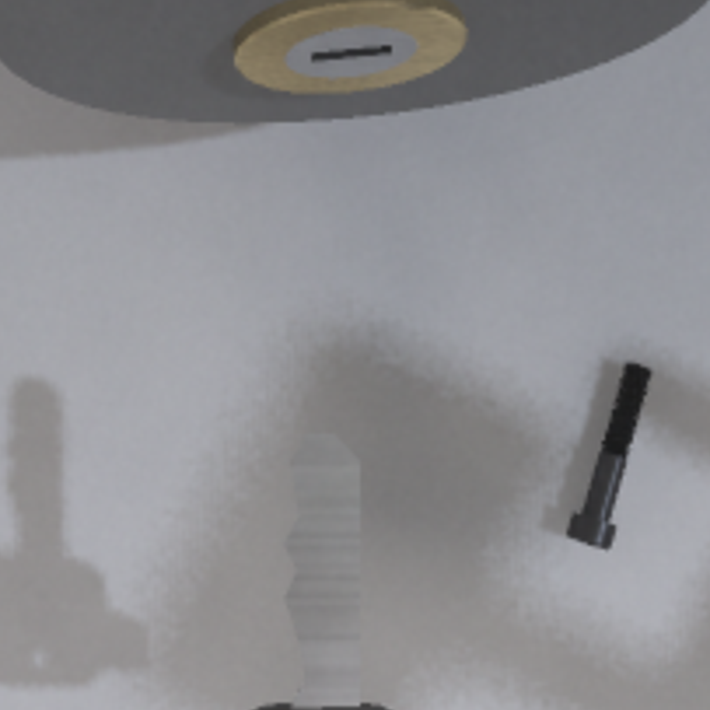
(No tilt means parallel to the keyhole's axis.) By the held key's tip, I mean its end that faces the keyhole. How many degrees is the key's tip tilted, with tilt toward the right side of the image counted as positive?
6.5°
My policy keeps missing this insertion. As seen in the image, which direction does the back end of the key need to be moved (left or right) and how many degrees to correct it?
Right, 6.5 degrees
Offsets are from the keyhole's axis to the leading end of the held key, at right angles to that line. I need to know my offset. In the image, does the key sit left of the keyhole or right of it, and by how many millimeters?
Left of it, 9 mm
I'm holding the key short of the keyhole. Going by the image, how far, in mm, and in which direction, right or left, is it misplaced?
9 mm, left
